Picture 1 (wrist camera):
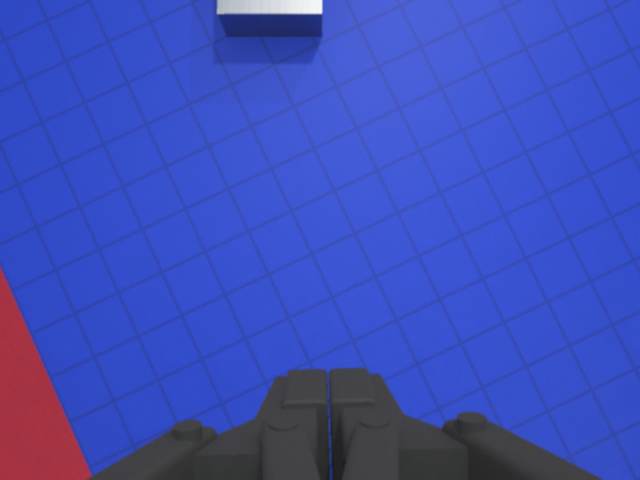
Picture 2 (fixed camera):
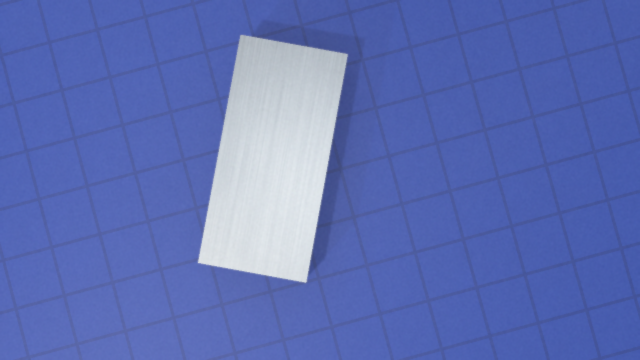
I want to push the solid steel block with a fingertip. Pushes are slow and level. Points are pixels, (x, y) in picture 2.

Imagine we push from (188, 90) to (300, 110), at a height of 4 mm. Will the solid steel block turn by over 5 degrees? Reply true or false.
true
